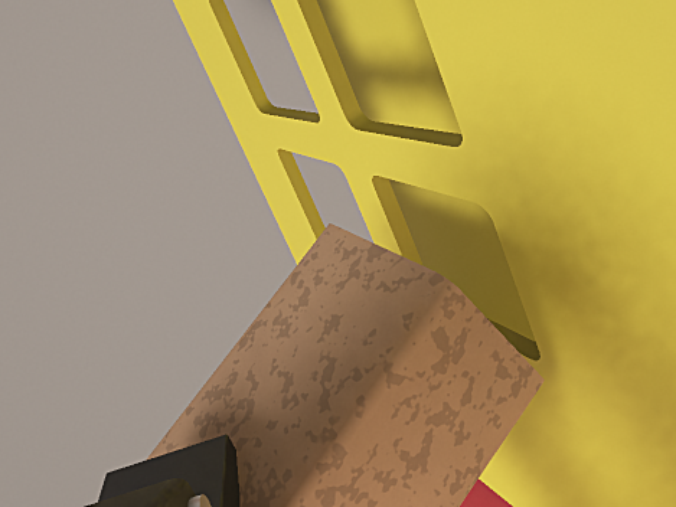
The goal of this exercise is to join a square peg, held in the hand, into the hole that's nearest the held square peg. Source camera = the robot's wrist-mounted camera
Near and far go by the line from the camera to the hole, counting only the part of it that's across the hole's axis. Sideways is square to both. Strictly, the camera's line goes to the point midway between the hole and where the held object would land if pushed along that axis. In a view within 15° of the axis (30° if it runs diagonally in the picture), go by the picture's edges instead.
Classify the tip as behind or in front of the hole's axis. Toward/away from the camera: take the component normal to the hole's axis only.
in front

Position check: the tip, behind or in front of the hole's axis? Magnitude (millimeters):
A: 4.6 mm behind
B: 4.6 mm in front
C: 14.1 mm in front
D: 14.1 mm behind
B

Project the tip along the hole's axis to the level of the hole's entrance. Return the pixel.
(468, 269)

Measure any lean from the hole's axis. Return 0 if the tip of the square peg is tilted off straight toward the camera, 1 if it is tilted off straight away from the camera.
0

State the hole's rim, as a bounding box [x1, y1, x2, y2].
[368, 173, 544, 366]

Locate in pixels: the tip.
(429, 297)

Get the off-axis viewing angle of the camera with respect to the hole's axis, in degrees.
64°

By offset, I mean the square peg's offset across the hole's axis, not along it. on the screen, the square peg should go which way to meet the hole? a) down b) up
b

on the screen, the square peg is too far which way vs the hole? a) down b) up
a

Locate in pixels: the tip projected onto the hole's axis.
(411, 288)

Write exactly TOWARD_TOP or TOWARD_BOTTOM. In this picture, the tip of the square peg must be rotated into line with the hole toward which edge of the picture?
TOWARD_BOTTOM

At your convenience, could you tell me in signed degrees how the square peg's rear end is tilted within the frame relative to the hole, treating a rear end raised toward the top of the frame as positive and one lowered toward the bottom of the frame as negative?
-16°

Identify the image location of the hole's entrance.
(448, 261)

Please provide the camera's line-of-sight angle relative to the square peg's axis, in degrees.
80°

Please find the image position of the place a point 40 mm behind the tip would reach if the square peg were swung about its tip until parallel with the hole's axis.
(262, 420)

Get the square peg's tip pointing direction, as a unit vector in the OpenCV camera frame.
[0.63, -0.76, 0.16]

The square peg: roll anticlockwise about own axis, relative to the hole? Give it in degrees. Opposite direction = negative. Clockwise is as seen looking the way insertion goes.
-3

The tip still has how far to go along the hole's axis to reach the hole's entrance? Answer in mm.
10.3 mm
